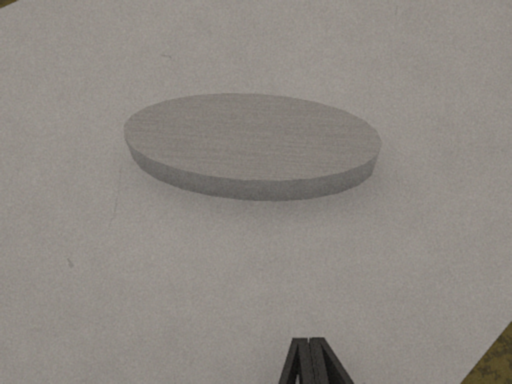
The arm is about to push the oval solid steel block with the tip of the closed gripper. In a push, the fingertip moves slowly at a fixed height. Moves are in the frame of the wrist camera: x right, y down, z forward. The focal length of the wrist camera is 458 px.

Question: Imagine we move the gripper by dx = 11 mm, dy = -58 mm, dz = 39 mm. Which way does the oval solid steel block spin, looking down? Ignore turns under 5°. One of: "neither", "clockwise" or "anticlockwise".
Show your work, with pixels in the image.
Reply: The push goes from [308, 352] to [326, 156].
In the image, it goes mostly up.
The center of mass is at [250, 145].
The push's line passes right of the center of mass.
Pushing up, right of the center of mass, turns it counterclockwise.
Answer: anticlockwise
